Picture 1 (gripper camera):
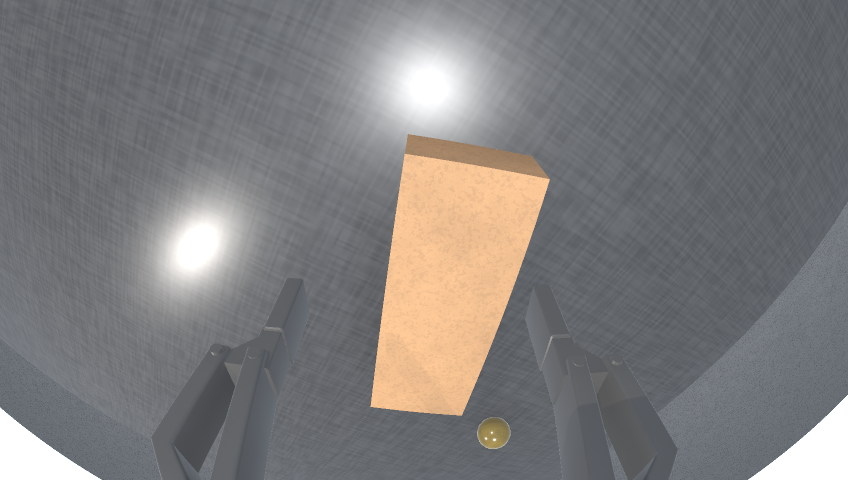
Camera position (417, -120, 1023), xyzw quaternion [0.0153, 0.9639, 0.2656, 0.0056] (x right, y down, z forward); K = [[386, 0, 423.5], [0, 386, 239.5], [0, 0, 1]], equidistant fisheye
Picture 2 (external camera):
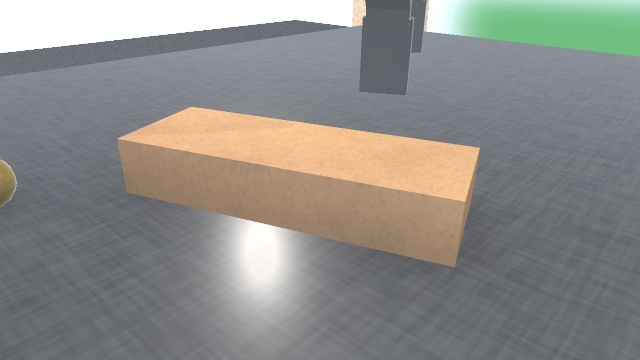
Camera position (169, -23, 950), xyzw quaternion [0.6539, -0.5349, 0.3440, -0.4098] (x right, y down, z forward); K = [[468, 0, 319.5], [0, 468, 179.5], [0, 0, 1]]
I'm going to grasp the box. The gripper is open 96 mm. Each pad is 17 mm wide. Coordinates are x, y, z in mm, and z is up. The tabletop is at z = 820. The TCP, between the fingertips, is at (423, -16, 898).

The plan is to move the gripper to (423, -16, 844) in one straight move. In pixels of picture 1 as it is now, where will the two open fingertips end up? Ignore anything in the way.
(331, 234) and (507, 239)

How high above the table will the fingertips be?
24 mm

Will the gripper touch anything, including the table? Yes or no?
Yes
